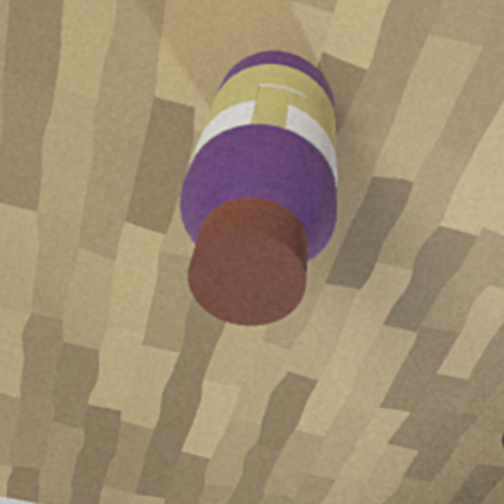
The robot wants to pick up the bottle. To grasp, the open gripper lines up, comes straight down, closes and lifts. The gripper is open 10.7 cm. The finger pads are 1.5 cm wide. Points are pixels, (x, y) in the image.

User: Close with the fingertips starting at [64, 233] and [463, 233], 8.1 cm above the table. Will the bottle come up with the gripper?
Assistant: Yes
